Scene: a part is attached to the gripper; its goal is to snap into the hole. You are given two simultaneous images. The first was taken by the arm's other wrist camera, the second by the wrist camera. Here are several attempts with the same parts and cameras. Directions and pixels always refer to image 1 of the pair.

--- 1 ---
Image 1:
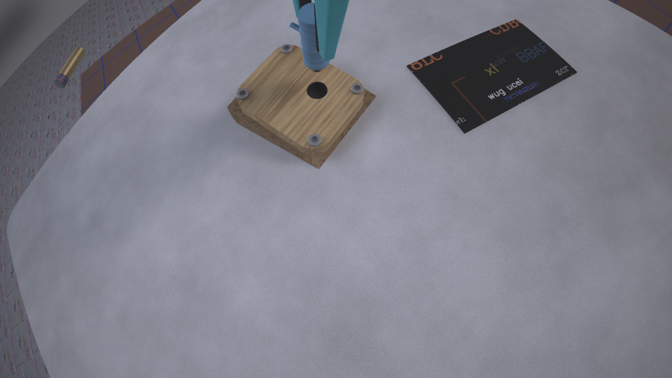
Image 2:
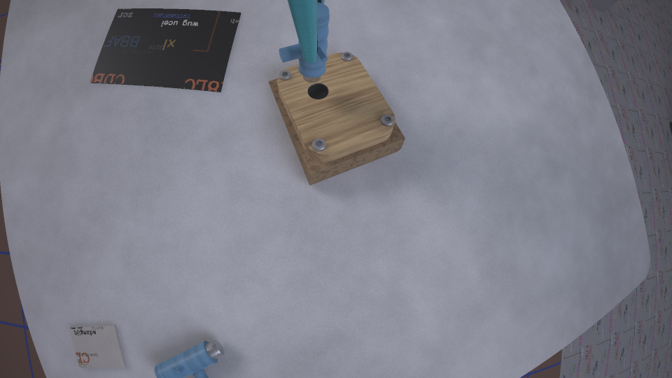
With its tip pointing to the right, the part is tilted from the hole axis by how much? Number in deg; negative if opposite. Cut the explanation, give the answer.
0
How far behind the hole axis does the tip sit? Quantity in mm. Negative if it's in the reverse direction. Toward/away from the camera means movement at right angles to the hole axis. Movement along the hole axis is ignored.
4
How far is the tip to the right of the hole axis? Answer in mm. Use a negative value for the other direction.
1

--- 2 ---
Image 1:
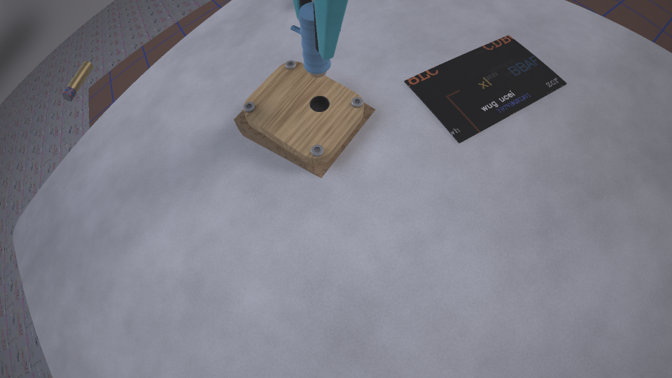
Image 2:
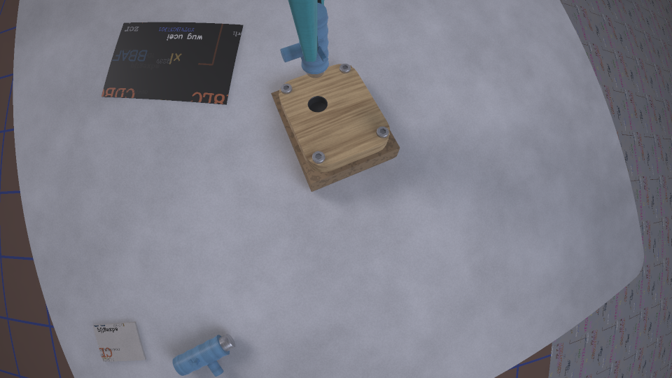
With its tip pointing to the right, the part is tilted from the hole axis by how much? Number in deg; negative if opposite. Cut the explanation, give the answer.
0
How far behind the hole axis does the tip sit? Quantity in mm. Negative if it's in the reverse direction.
0
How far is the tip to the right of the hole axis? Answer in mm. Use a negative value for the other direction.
0

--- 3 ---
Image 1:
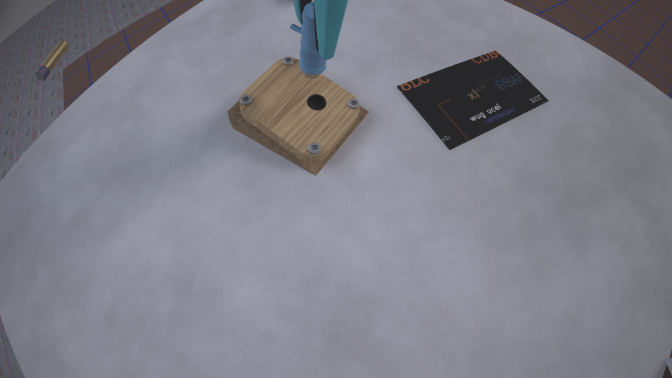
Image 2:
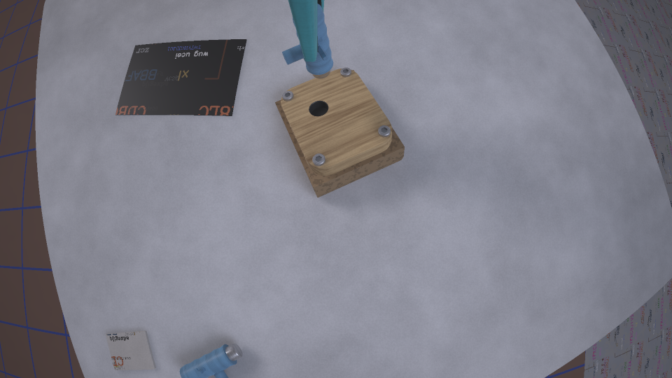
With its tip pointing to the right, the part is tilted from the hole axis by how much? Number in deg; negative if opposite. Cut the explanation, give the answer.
2
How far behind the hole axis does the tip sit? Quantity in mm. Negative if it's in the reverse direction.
-3
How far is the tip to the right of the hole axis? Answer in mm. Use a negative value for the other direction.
-5

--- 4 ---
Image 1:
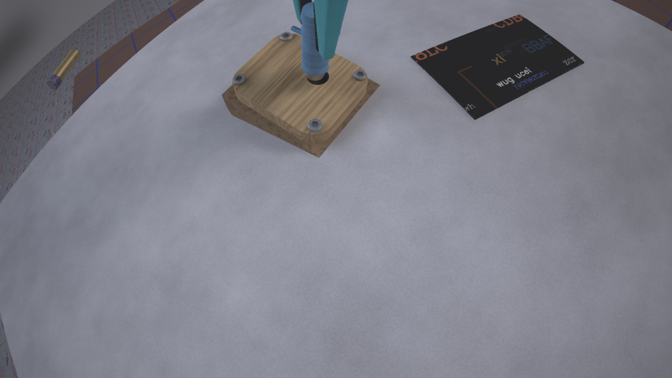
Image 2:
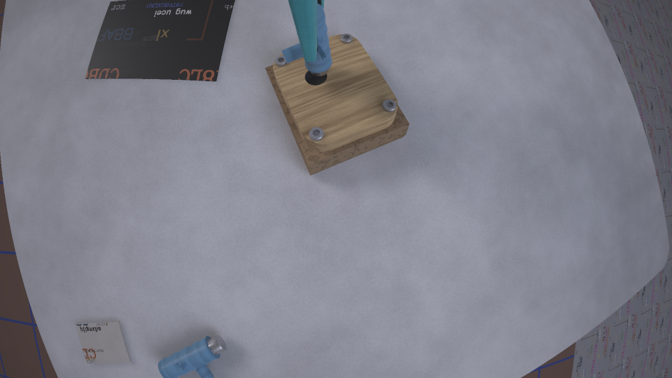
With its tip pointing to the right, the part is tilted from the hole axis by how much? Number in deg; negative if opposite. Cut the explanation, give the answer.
-2
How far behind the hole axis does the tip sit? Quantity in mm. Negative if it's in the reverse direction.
-2
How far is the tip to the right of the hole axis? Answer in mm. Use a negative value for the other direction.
-1

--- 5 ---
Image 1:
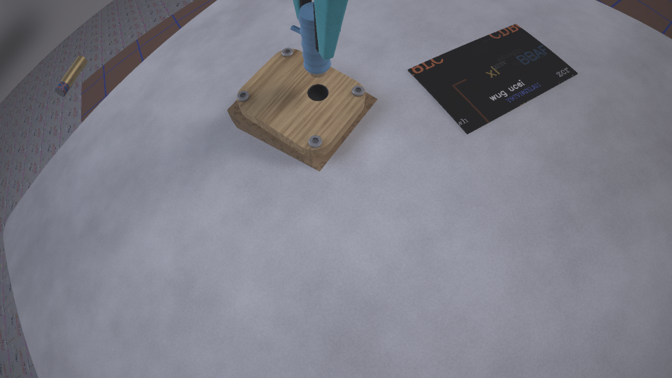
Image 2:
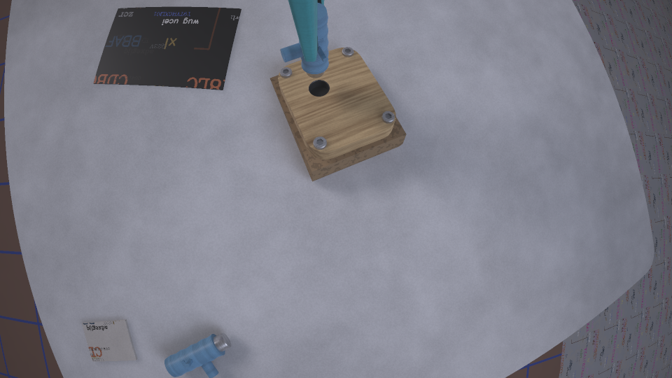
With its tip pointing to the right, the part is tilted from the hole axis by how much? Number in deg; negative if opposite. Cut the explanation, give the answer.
0
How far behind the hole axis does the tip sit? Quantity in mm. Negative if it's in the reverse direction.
2
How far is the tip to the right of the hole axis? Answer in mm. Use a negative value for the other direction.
0

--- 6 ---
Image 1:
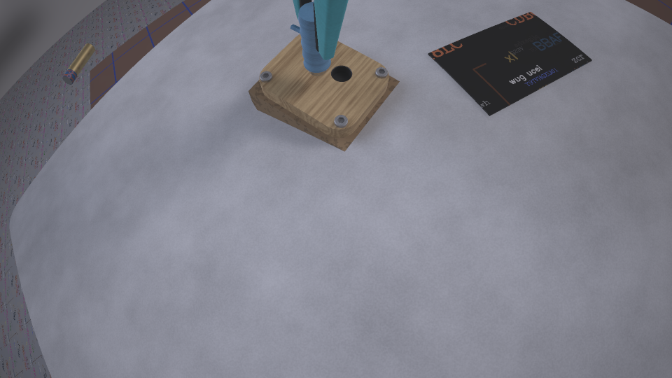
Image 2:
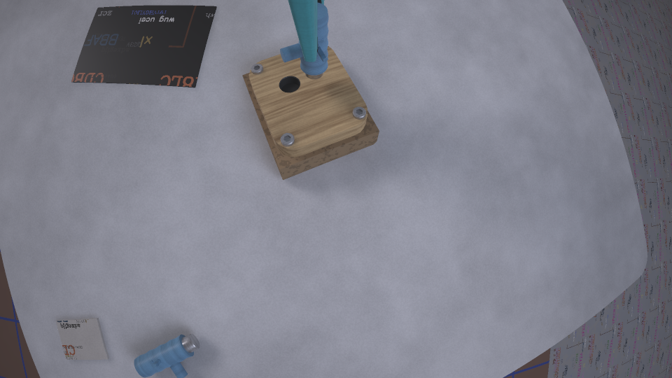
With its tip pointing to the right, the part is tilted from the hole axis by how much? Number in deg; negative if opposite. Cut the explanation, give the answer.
0
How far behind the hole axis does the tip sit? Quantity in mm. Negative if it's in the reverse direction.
-5
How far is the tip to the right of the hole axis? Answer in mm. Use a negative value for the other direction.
-12
